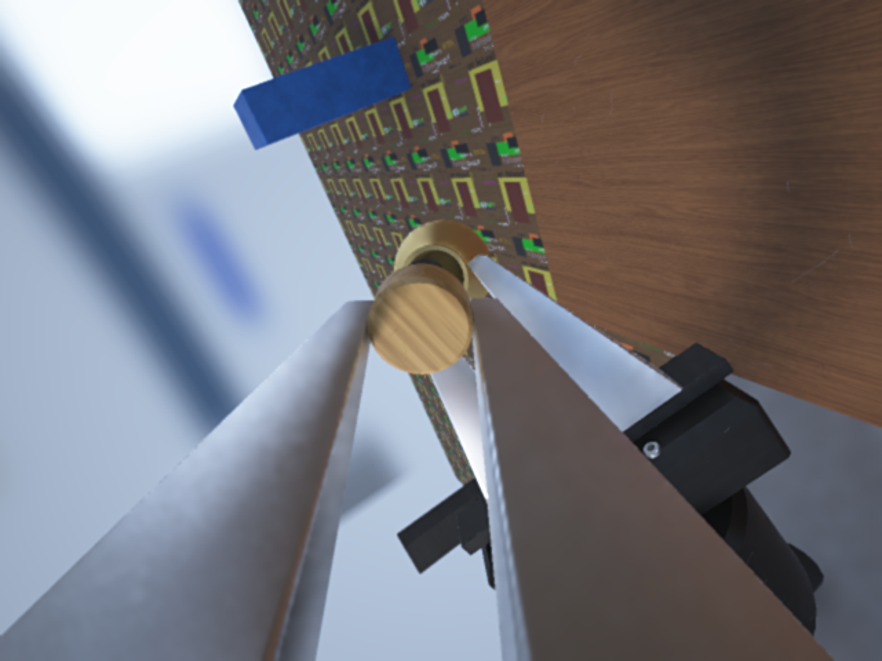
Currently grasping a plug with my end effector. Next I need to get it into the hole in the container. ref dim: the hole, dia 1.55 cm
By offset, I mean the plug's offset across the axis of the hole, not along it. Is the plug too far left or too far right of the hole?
left
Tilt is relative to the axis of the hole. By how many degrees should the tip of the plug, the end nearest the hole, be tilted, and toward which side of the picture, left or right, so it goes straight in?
2.8° to the right
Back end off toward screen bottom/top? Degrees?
Toward screen bottom, 13.0°
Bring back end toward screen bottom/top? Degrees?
Toward screen top, 13.0°
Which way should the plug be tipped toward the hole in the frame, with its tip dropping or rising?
dropping
